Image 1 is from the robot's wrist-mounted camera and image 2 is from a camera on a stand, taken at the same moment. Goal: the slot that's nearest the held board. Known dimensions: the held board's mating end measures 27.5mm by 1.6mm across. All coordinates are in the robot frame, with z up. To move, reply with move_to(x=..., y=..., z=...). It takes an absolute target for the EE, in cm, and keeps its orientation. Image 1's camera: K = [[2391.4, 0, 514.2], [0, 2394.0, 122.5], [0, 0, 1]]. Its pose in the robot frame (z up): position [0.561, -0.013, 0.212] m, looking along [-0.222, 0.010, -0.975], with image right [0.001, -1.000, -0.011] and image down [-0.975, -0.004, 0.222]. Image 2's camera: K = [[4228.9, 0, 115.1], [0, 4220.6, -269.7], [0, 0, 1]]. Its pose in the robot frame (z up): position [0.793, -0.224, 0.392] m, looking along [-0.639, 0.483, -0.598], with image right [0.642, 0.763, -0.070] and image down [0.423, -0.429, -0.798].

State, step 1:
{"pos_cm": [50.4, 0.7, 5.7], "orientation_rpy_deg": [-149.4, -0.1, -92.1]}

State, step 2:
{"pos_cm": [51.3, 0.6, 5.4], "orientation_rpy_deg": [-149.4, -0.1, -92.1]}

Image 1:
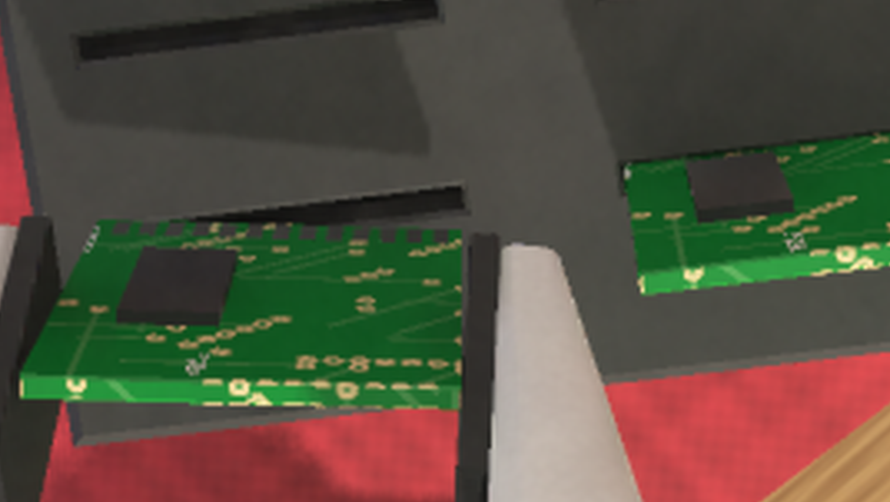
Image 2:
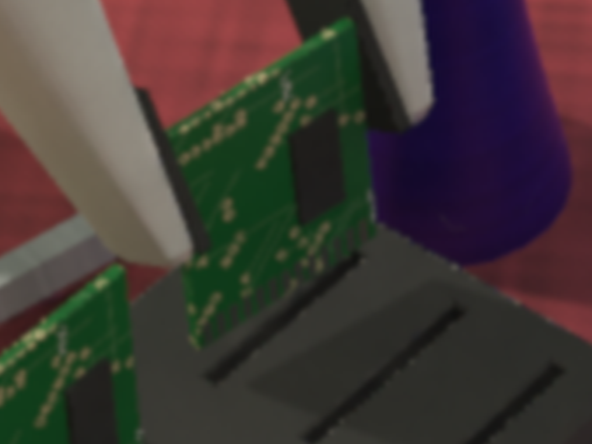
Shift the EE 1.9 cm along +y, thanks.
move_to(x=51.3, y=2.5, z=5.4)
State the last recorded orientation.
[-149.4, -0.1, -92.1]
